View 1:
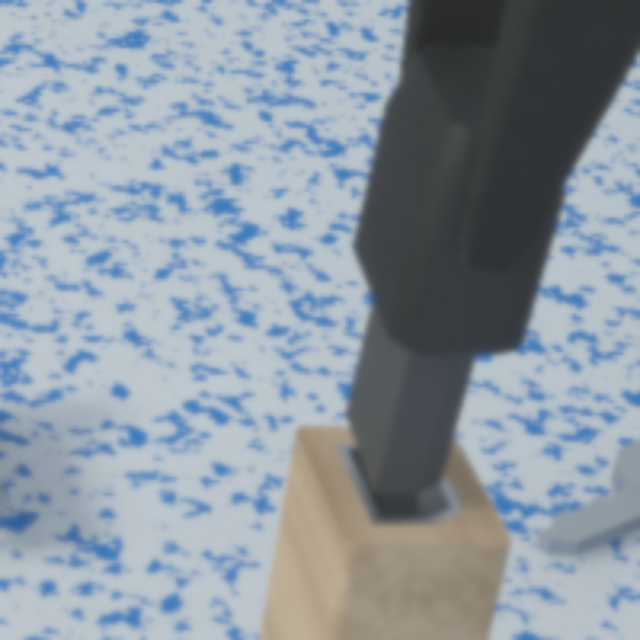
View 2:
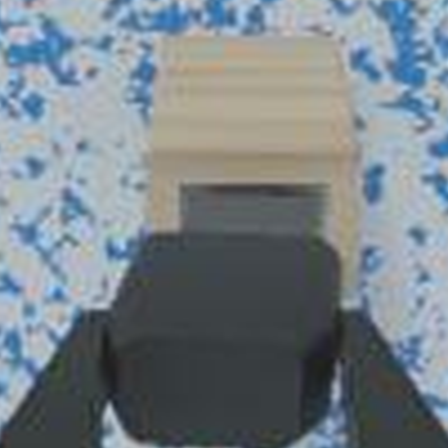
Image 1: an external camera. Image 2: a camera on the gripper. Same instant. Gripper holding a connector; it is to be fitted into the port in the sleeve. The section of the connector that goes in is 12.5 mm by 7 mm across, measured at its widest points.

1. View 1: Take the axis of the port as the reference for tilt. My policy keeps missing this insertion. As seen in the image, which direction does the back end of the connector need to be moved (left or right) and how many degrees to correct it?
Left, 3 degrees
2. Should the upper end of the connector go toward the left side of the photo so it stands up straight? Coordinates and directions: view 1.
Yes
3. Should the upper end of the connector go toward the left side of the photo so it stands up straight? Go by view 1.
Yes
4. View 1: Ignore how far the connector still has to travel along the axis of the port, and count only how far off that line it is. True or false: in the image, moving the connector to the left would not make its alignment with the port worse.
False
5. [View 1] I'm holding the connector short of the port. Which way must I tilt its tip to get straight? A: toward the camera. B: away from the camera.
A
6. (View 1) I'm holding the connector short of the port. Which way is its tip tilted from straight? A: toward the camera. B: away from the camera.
B
